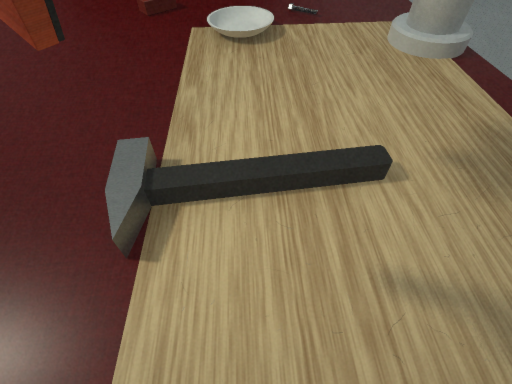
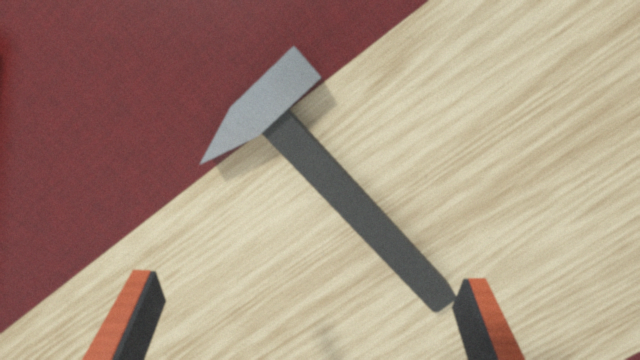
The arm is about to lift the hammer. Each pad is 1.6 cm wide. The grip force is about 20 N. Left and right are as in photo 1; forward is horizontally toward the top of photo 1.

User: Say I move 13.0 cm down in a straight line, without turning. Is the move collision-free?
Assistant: No.
